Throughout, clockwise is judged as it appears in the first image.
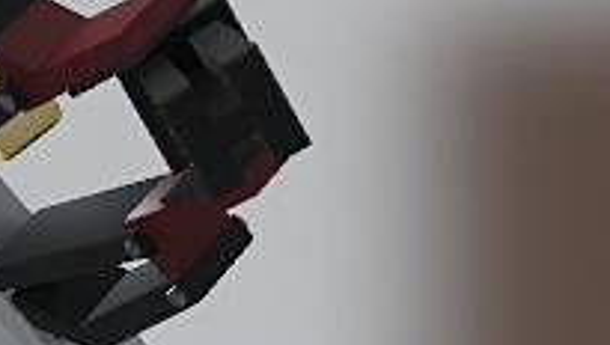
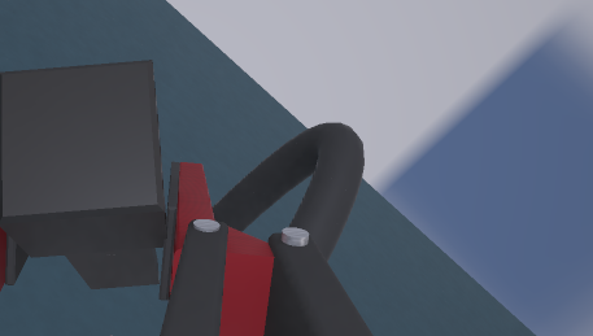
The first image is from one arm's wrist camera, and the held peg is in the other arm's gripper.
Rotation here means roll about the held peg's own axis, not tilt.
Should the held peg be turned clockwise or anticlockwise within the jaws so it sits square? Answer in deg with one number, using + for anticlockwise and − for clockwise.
10

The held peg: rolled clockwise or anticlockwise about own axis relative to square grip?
Clockwise
